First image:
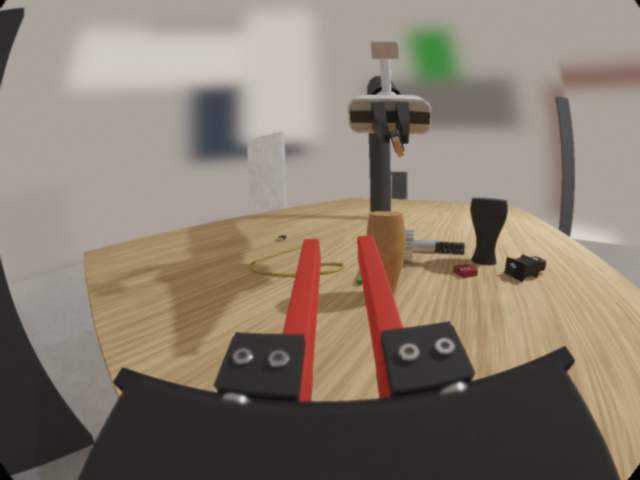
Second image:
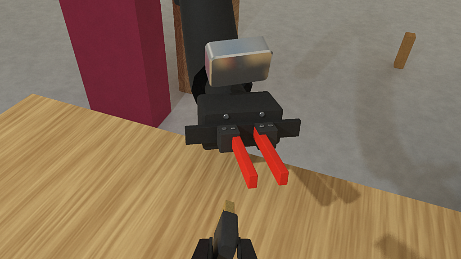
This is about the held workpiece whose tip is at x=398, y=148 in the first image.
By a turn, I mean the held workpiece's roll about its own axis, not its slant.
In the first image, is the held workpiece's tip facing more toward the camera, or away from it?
toward
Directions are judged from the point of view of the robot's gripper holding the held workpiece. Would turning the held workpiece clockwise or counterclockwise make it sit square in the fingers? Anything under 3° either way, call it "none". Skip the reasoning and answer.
counterclockwise
